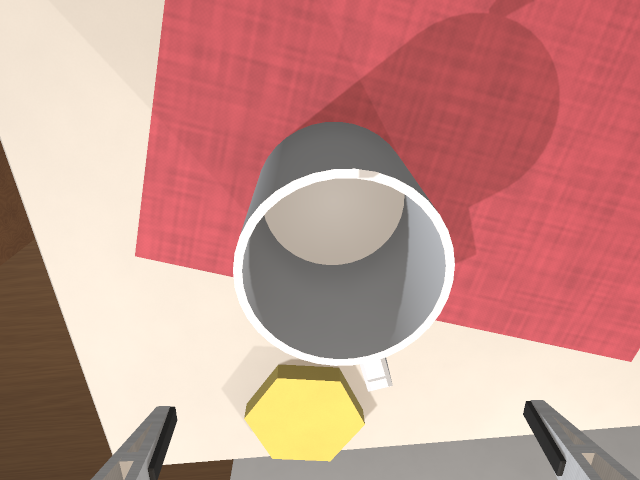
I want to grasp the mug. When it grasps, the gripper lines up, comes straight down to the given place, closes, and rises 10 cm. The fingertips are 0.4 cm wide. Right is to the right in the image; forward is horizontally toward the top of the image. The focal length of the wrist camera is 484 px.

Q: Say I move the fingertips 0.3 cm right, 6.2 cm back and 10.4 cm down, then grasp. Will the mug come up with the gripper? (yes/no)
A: yes

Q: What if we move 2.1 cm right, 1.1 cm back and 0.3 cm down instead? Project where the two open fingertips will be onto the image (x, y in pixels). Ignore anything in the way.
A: (263, 434) and (588, 428)

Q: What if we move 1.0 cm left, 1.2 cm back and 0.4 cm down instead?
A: (150, 436) and (474, 430)
